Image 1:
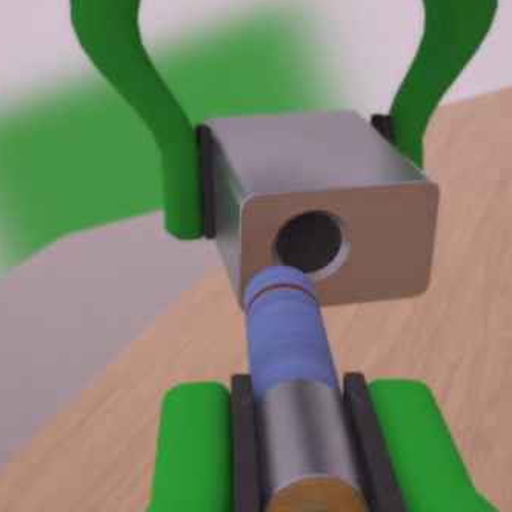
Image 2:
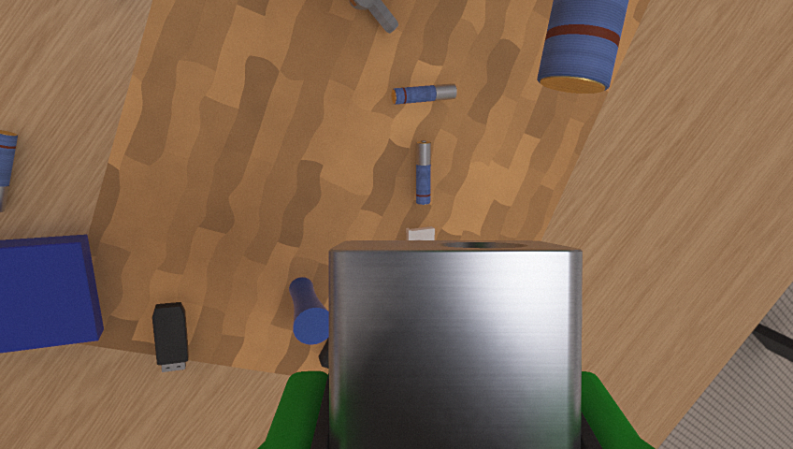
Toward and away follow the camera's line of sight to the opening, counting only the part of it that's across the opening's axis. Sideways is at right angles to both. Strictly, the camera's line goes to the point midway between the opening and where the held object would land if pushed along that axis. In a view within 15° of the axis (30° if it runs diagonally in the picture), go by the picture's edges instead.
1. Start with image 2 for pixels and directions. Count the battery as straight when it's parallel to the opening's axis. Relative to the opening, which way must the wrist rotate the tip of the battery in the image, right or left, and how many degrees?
Right, 11 degrees

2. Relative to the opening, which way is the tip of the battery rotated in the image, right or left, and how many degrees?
Left, 11 degrees

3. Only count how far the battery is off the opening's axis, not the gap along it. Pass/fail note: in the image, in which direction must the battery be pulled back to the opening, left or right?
Left

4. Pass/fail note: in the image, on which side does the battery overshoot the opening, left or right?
Right

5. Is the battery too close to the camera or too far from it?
Too close

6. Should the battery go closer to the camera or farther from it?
Farther

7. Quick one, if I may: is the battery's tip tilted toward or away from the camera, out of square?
Away

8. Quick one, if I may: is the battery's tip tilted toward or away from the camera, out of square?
Away
